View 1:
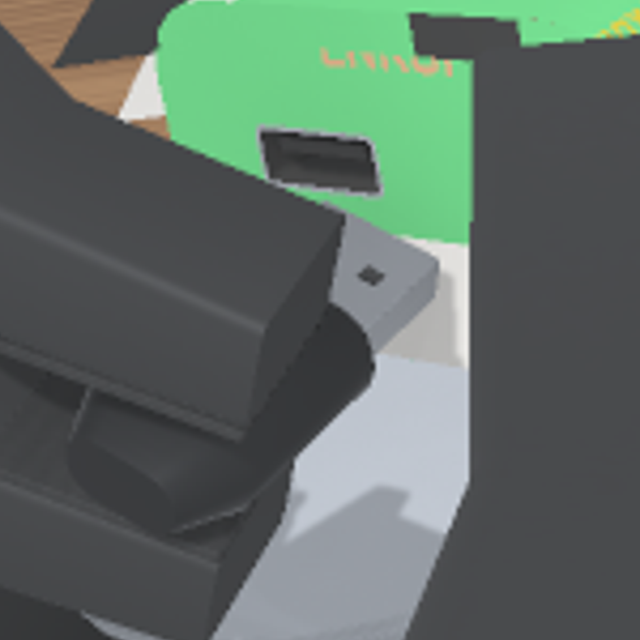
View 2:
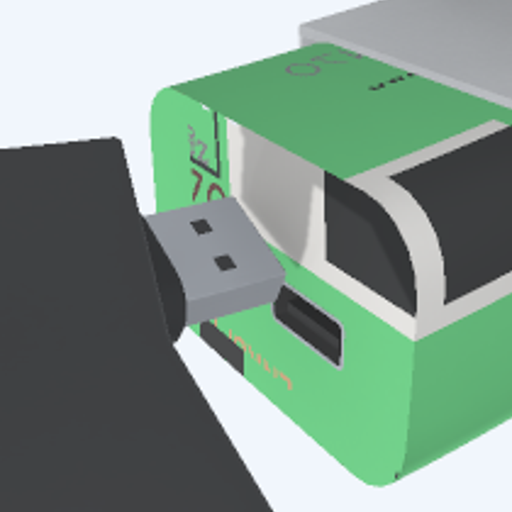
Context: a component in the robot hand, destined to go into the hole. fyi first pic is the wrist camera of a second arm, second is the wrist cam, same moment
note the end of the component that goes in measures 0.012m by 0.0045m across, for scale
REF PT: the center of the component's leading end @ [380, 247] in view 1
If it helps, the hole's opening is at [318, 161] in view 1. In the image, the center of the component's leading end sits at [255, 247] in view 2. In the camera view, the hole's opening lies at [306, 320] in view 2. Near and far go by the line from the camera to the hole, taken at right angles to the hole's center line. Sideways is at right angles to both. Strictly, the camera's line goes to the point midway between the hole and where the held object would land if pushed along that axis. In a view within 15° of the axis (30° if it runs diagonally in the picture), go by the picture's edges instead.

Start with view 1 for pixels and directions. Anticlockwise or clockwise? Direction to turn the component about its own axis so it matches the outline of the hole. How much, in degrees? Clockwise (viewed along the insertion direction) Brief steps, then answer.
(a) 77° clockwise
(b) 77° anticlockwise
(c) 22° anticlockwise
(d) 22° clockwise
Across its tip, its midline runs from [323, 217] to [439, 278]
Matched to the hole, that would run from [325, 239] to [437, 255]
So it's rolled about 22° clockwise
Final answer: c
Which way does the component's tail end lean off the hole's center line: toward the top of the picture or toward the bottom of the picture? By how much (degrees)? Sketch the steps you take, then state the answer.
Tip at [380, 247]
30 mm back along its center line: [157, 451]
If it were straight, that would be at [147, 420]
The difference has a component of 31.6 px toward the bottom of the picture
At about 13.37 px/mm, that's 31.6 / 13.37 = 2.4 mm
Its tail end leans asin(2.4 / 30) = 5° that way, so its tip points toward the top of the picture
Final answer: Down, 5°
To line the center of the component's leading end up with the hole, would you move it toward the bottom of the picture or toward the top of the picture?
Up
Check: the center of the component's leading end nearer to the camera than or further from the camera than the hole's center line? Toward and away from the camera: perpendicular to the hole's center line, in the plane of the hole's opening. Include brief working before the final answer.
View 1: tip at [380, 247], hole at [318, 161]
View 2: tip at [255, 247], hole at [306, 320]
Let g be the gap along the axis, d the offset away from view 1's camera, and s the offset downward in view 1
s ≈ 9.1 mm
In view 1 it looks -0.4 mm out along the axis: 0.72 g + 0.69 d - 0.02 s = -0.4
In view 2 it looks 2.3 mm out along the axis: 0.88 g - 0.47 d - 0.05 s = 2.3
Solving: g = 1.9 mm, d = -2.3 mm
Final answer: Nearer
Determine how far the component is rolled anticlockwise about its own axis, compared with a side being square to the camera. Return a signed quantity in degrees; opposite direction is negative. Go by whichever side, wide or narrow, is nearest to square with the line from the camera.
30
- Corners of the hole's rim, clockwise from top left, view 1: [258, 128], [370, 140], [381, 194], [269, 180]
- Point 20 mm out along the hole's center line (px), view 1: [167, 262]
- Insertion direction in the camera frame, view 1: [0.57, -0.33, 0.75]
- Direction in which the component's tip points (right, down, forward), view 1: [0.55, -0.41, 0.73]
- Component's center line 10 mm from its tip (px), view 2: [170, 268]
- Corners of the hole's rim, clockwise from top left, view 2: [273, 276], [342, 326], [340, 368], [273, 316]
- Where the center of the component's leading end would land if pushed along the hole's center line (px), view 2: [270, 241]
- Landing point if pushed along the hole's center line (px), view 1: [393, 237]
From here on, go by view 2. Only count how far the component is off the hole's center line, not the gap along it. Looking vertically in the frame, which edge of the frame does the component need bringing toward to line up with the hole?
The bottom edge
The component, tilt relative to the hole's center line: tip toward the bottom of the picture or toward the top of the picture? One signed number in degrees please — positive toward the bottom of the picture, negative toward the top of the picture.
4
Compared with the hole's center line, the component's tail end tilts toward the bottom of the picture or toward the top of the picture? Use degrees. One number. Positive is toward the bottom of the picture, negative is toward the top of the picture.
-4
